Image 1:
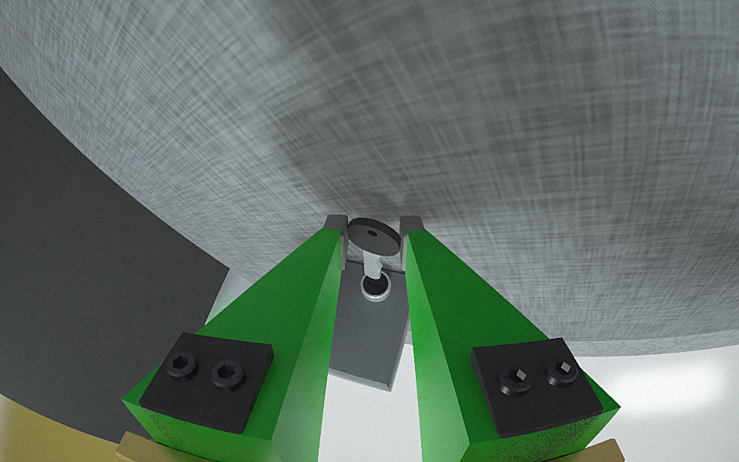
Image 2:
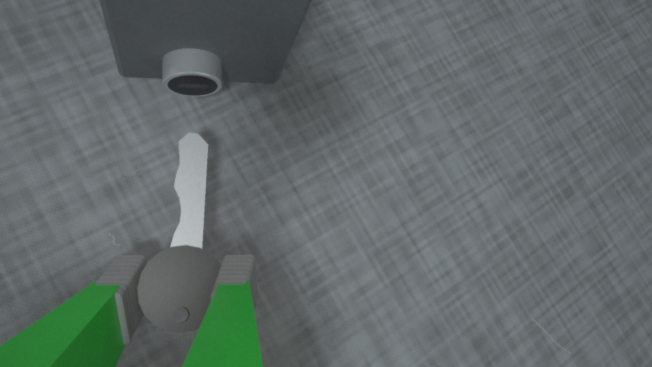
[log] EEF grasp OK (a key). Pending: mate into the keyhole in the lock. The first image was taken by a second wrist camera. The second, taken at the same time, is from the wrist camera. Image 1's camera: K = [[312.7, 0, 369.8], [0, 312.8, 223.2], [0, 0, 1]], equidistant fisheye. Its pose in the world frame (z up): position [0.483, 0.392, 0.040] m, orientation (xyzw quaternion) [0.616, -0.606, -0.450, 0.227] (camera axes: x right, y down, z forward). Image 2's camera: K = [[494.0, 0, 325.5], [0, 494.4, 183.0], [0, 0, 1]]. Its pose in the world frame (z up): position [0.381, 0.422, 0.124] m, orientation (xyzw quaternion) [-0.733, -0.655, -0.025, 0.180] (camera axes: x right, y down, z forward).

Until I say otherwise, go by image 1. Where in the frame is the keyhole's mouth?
[375, 283]
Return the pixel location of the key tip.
[373, 276]
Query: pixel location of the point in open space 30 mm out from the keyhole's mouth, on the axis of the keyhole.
[371, 261]
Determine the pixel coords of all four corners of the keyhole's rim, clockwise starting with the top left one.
[368, 279], [384, 282], [382, 287], [367, 283]
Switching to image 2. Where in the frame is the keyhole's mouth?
[192, 85]
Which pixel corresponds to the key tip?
[192, 134]
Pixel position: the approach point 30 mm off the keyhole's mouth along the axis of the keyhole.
[194, 182]
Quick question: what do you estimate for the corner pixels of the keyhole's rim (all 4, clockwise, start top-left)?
[176, 83], [208, 84], [208, 88], [176, 87]
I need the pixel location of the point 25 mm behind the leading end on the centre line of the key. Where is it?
[187, 219]
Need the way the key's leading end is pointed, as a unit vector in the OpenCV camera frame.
[-0.01, -0.97, 0.25]
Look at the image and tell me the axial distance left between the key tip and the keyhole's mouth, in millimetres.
16.2
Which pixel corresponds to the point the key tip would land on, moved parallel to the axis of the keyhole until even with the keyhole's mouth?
[191, 82]
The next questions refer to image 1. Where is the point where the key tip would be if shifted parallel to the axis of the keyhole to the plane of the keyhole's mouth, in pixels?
[375, 287]
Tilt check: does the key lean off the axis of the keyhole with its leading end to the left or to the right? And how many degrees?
4 degrees left
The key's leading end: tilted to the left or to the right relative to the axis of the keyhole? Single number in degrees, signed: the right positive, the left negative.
-4
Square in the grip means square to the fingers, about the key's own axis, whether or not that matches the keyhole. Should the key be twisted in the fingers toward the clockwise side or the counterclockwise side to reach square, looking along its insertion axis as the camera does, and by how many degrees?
the counterclockwise side, 19 degrees
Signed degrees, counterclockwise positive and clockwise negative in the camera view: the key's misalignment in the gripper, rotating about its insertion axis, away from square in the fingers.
-19°
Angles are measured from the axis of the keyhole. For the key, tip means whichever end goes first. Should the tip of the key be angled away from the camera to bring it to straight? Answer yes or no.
no
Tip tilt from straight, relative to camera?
3° away from the camera.
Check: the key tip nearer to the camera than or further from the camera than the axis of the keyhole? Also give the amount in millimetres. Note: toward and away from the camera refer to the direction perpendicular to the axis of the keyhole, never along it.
2.1 mm nearer
